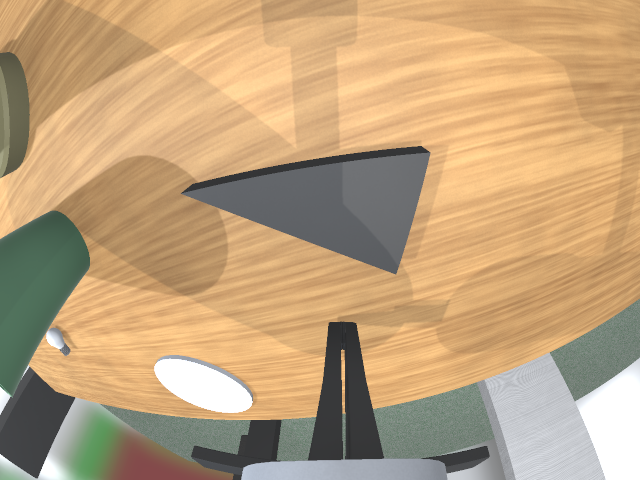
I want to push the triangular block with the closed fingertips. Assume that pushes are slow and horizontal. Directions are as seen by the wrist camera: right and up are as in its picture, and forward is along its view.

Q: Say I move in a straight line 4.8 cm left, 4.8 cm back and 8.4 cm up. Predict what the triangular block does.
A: It slides, and turns clockwise by about 25° (seen from above).

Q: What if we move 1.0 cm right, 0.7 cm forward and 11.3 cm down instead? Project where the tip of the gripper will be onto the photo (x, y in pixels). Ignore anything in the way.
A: (351, 459)

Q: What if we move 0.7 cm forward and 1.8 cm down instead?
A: (340, 348)

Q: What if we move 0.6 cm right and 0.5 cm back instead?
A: (353, 327)

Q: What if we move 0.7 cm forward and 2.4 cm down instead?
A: (340, 357)
